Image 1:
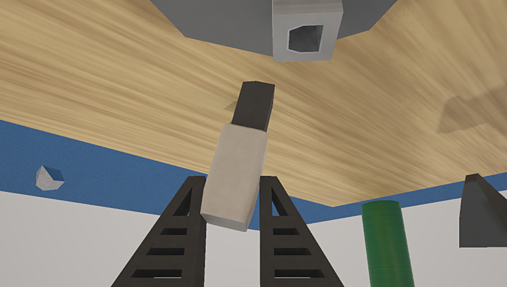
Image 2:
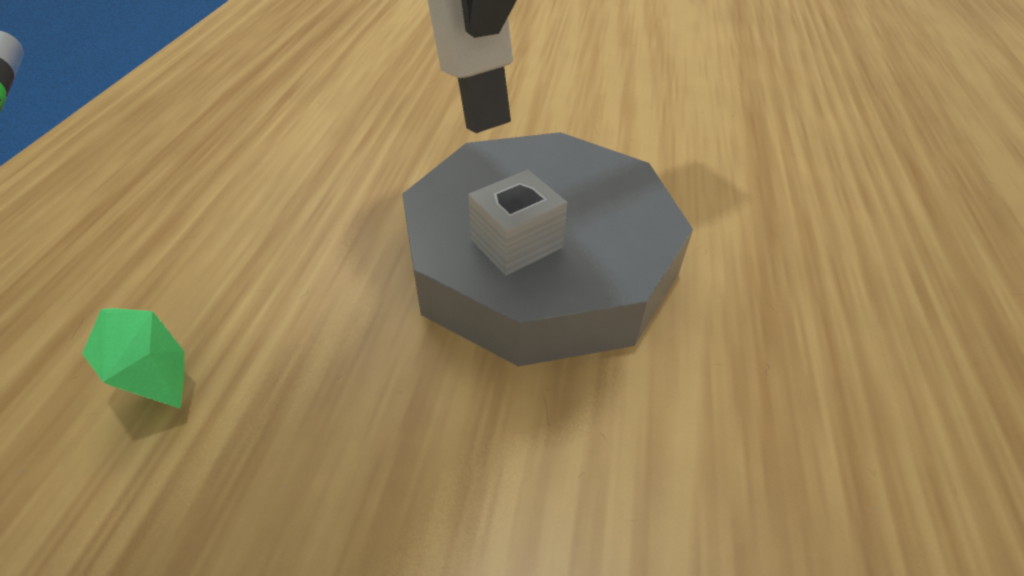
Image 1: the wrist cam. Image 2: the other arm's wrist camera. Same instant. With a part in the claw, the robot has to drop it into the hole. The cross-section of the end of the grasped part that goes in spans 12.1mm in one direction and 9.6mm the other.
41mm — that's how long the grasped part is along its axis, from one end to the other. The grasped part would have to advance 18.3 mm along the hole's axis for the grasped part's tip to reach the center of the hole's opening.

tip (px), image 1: (258, 91)
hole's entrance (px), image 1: (304, 39)
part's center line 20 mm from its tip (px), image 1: (243, 150)
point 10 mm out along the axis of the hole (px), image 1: (306, 65)
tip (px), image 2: (485, 123)
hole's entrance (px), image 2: (517, 198)
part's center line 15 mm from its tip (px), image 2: (477, 72)
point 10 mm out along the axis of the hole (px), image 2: (518, 170)
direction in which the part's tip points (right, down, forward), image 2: [0.12, 0.80, 0.59]
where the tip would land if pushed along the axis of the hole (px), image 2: (486, 174)
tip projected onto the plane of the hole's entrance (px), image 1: (258, 43)
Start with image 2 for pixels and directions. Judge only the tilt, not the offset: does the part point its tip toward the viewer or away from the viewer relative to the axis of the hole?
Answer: toward
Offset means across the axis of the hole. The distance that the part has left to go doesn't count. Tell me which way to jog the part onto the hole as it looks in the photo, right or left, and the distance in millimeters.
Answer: Right, 10 millimeters
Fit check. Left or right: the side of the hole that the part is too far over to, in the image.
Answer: Left
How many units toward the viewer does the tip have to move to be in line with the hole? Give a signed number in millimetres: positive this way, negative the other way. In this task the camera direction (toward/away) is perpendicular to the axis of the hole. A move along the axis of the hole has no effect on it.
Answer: 12
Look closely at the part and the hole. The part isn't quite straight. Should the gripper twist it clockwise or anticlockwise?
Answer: anticlockwise
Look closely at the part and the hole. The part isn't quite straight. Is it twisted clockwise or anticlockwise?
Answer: clockwise
